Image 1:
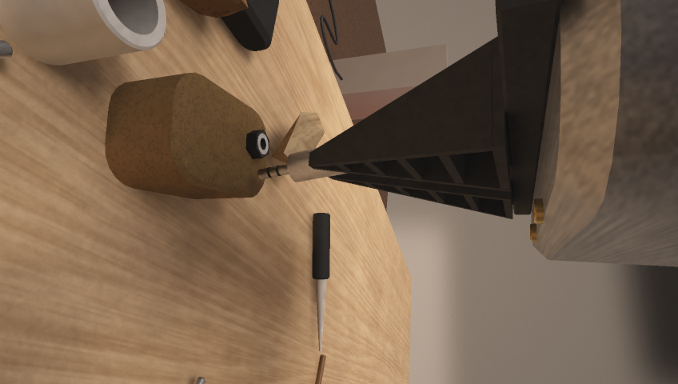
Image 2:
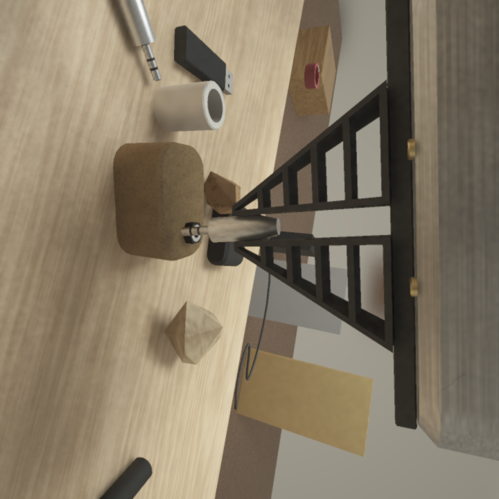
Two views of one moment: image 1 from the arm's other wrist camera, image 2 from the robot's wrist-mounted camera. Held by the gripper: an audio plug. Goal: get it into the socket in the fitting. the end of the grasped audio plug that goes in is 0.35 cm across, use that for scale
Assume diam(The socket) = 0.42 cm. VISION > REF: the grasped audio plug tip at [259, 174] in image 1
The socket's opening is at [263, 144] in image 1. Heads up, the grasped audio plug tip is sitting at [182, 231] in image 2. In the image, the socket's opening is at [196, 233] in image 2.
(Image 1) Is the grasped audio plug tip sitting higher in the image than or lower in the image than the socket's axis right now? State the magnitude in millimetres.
lower, 10 mm
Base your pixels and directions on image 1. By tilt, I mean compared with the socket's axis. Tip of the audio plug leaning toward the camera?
No
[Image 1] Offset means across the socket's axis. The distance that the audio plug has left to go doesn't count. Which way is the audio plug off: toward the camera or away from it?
Toward the camera, 5 mm.
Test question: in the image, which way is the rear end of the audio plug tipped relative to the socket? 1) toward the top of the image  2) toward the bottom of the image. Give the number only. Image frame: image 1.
1
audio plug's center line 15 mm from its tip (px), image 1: [297, 167]
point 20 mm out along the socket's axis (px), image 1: [316, 139]
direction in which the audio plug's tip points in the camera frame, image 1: [-0.90, 0.14, 0.40]
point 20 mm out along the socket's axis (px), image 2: [237, 237]
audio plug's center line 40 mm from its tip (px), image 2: [278, 226]
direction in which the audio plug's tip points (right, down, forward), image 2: [-0.95, 0.03, 0.31]
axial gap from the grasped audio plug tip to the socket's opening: 0 mm
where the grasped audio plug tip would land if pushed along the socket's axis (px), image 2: [181, 231]
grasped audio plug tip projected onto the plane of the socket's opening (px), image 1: [258, 174]
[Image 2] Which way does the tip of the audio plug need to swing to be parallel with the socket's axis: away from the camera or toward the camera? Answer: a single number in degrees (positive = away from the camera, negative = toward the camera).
4
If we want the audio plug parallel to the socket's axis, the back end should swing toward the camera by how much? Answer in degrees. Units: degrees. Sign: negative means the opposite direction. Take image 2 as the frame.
4
